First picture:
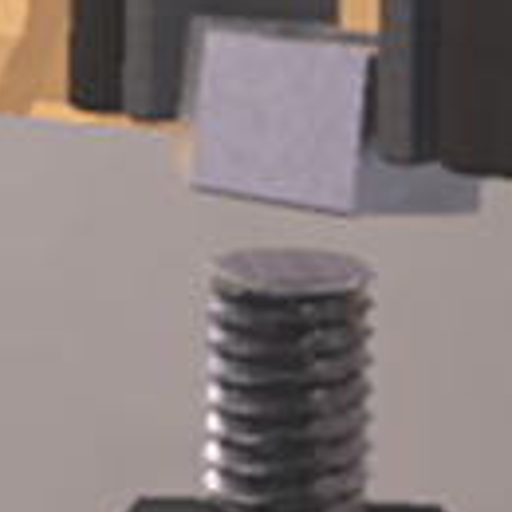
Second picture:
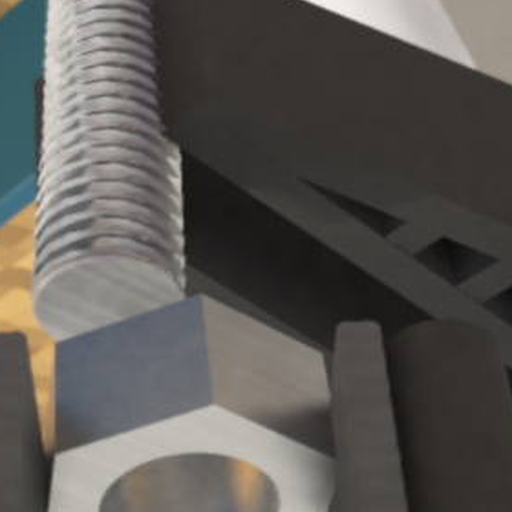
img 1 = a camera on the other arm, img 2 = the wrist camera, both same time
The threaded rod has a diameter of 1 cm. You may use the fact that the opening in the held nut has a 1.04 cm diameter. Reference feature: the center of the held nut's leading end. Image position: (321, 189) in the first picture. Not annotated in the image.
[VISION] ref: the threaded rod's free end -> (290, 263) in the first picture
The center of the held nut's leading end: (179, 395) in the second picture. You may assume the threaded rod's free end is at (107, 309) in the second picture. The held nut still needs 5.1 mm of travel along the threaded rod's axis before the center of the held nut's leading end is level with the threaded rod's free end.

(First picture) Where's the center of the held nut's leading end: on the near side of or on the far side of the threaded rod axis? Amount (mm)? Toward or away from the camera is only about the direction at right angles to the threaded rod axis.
4.6 mm to the near side

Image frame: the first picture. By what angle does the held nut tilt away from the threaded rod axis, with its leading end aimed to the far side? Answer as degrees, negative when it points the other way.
-1

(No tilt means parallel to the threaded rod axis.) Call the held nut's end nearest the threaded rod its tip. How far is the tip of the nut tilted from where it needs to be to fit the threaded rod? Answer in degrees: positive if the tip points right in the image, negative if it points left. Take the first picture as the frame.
-5°
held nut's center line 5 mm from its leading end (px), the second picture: (185, 460)
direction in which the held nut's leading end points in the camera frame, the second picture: [-0.06, -0.67, 0.74]
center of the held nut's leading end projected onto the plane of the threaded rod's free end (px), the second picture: (177, 330)
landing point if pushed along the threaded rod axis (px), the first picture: (319, 281)

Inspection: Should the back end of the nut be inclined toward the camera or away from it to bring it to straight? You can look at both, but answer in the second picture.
The back end should be inclined 4° away from the camera.

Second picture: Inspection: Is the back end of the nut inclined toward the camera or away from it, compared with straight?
The back end is inclined 4° toward the camera.
